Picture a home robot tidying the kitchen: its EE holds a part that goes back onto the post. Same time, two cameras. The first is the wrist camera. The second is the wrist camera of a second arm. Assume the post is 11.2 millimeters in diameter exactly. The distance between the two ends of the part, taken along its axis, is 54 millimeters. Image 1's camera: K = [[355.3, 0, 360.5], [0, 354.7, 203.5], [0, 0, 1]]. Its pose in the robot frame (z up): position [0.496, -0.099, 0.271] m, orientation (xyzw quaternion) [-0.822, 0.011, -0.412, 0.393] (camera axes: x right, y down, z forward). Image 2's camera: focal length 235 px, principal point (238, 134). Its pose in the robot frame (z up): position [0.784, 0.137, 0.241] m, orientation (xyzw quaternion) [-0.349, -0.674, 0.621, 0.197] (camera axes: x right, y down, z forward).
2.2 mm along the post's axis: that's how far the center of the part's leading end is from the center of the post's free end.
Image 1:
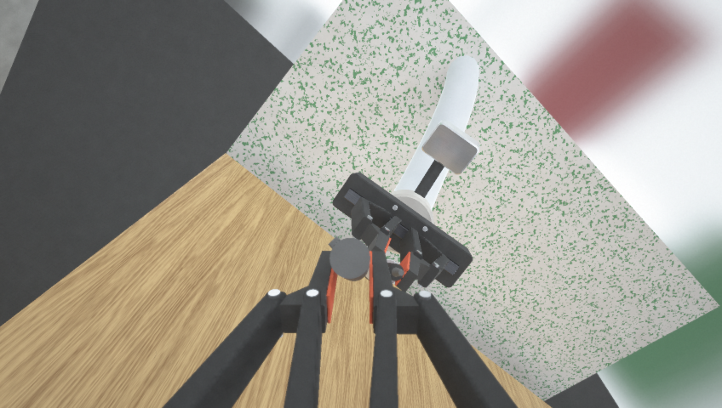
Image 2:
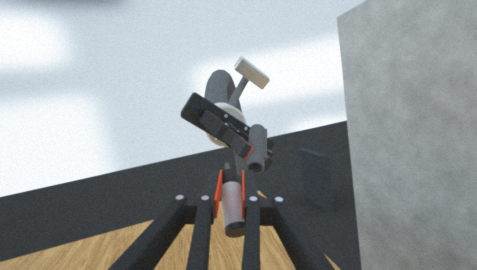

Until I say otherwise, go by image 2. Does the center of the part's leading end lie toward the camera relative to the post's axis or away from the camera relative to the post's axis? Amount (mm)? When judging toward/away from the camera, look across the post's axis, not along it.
away, 17.1 mm
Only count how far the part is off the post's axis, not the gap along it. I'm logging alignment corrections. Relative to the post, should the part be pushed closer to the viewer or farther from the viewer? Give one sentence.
It should be pushed closer to the viewer.
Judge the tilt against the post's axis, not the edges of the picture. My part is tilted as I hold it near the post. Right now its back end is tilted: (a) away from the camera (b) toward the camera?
a
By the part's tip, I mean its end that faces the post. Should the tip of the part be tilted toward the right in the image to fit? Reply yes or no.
yes
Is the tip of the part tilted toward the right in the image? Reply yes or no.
no
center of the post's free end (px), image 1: (401, 272)
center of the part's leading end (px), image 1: (354, 266)
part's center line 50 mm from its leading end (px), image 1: (350, 258)
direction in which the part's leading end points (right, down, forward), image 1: [0.01, 0.23, 0.97]
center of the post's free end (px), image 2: (226, 163)
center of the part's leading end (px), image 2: (255, 168)
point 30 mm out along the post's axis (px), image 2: (222, 137)
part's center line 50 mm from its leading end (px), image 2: (257, 132)
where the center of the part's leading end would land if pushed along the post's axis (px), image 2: (255, 170)
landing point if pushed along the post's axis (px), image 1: (353, 266)
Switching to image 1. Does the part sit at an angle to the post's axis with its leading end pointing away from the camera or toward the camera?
away
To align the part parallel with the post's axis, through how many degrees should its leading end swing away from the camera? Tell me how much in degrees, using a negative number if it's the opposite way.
-15
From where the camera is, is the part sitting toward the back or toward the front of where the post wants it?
front
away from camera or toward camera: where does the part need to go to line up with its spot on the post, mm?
away from camera, 28.4 mm
